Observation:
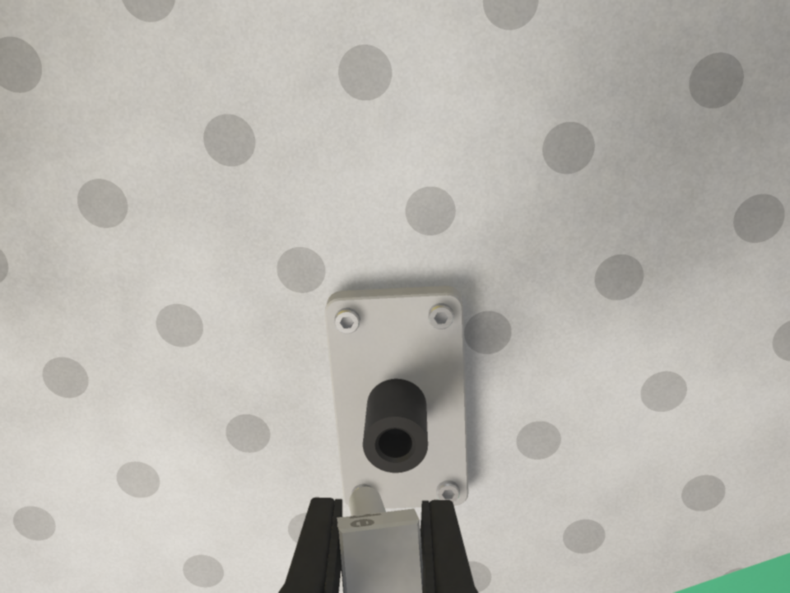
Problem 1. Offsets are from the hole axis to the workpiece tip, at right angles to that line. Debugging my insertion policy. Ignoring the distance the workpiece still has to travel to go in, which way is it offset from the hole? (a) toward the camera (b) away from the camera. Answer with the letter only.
b
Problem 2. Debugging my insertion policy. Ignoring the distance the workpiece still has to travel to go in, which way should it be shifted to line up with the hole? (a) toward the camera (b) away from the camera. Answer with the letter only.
a
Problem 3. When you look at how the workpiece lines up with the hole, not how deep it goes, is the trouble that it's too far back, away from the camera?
Yes
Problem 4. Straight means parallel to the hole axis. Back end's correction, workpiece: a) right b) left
b
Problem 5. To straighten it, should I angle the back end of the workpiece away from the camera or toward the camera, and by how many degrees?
Away from the camera, 18 degrees
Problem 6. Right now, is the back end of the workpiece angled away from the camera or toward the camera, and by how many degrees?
Toward the camera, 18 degrees
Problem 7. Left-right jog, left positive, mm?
-5.9 mm
